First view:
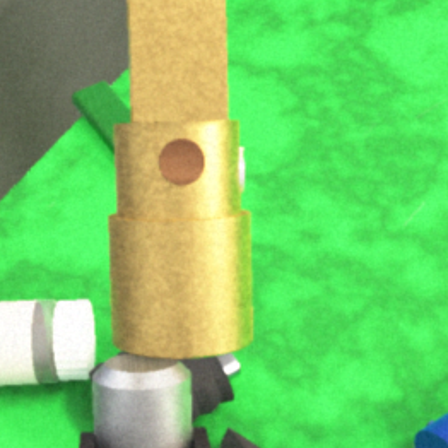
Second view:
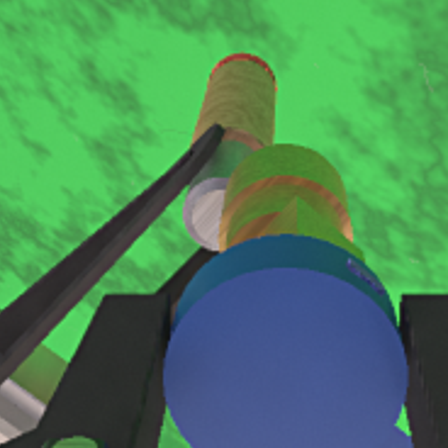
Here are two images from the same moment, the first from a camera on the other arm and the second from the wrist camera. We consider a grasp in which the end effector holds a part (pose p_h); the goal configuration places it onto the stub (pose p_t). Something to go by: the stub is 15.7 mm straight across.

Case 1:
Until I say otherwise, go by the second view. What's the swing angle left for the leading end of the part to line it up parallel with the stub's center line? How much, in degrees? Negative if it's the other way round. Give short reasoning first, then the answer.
Leading end at (285, 203)
50 mm back along its center line: (285, 299)
If it were straight, that would be at (285, 300)
The difference has a component of 0.3 px right
At about 6.32 px/mm, that's 0.3 / 6.32 = 0.0 mm
Its tail end leans asin(0.0 / 50) = 0° that way
Final answer: 0
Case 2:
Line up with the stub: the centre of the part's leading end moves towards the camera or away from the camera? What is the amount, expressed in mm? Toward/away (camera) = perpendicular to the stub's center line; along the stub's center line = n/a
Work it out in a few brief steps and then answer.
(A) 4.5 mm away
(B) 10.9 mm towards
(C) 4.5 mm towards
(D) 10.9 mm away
The second view: leading end at (285, 203), stub at (221, 218)
The first view: leading end at (182, 340), stub at (141, 362)
Let g be the gap along the axis, d the offset away from the second view's camera, and s the offset to the right in the second view
s ≈ 12.5 mm
In the second view it looks -5.0 mm out along the axis: 0.32 g + 0.94 d - 0.08 s = -5.0
In the first view it looks 3.5 mm out along the axis: 0.96 g - 0.21 d + 0.16 s = 3.5
Solving: g = 0.6 mm, d = -4.5 mm
Final answer: A
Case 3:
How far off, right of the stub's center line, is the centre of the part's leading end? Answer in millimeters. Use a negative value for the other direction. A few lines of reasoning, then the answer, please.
Leading end at (285, 203), stub at (221, 218)
Gap along the axis ≈ 0.5 mm
Pushed straight on, it lands at (285, 202)
Its miss has a component of 62.8 px right
Scale that way ≈ 5.02 px/mm
Offset = 62.8 / 5.02 = 12.5 mm
Final answer: +12.5
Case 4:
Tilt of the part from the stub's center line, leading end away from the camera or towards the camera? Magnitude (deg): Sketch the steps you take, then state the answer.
If it were straight, the part would be seen about 18° from end-on
It's seen about 18° from end-on
Its tail end leans 18 - 18 = 0°
Final answer: 0°
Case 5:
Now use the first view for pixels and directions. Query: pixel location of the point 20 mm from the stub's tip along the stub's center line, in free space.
(137, 237)
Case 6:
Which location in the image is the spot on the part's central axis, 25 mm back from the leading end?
(178, 196)
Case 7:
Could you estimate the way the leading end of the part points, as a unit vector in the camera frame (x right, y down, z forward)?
[0.03, 1.00, 0.07]
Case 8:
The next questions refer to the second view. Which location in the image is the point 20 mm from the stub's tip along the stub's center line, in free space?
(215, 253)
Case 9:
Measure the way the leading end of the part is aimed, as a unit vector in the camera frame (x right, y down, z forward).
[0.00, -0.41, 0.91]
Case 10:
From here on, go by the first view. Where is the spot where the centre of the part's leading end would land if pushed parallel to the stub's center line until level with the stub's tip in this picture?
(182, 343)
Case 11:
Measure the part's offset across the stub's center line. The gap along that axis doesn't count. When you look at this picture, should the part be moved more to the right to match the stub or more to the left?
left
